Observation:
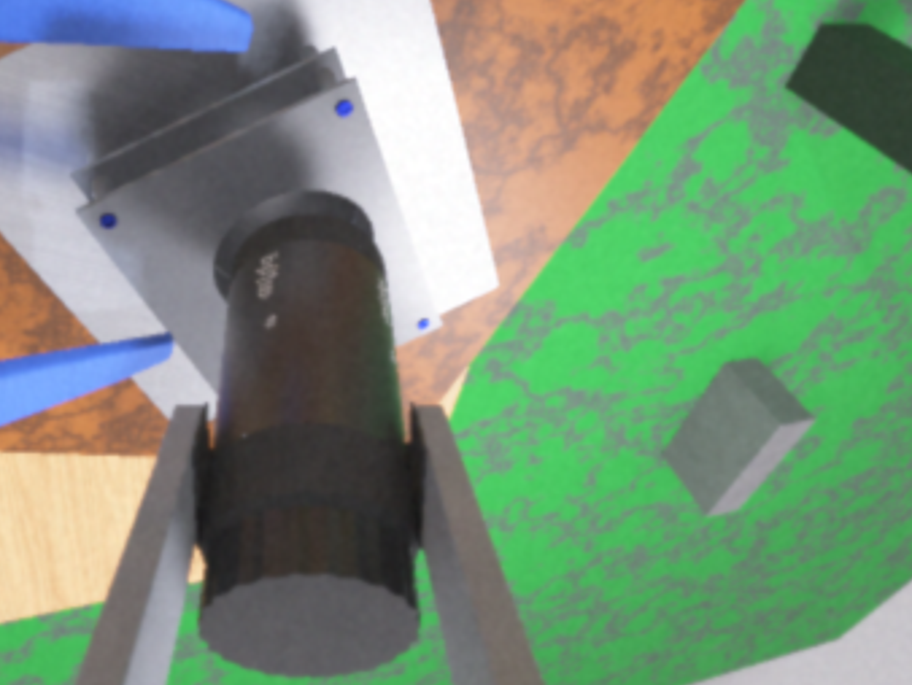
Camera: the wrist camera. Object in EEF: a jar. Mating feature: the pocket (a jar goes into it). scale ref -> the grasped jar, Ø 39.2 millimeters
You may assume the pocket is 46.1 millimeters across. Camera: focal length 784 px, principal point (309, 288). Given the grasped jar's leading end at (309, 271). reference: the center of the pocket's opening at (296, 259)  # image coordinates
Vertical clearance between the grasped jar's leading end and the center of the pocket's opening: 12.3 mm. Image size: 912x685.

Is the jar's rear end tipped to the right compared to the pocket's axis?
no
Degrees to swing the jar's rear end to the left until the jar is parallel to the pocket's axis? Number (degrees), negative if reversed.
-15
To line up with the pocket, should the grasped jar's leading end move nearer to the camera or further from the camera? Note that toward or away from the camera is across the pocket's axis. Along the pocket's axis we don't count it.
further
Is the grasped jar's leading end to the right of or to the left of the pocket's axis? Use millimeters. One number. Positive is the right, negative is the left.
1.9
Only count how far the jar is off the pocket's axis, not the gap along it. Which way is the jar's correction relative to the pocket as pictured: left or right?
Left
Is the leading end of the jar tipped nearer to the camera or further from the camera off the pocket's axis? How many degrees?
7° further
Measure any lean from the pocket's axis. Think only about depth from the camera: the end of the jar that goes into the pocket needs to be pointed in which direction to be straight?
Toward the camera
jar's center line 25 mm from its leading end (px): (309, 340)
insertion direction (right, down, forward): [-0.28, -0.66, 0.70]
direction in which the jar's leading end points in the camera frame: [0.00, -0.66, 0.75]
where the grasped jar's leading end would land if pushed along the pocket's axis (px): (296, 241)
